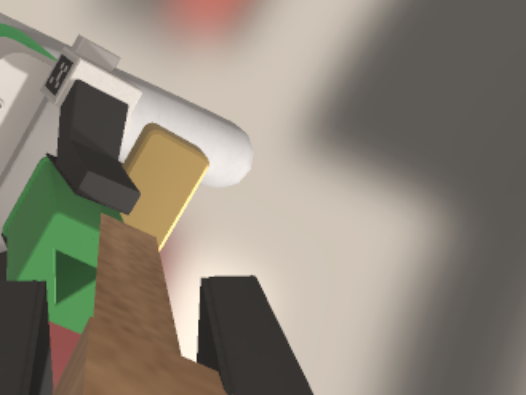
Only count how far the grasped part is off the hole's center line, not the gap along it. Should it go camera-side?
No.

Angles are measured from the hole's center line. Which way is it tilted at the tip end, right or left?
right

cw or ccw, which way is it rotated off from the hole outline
ccw

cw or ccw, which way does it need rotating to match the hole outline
cw

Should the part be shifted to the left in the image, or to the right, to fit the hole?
It should be shifted to the left.

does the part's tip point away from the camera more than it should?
yes

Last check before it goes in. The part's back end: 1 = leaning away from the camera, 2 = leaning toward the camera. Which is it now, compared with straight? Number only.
2
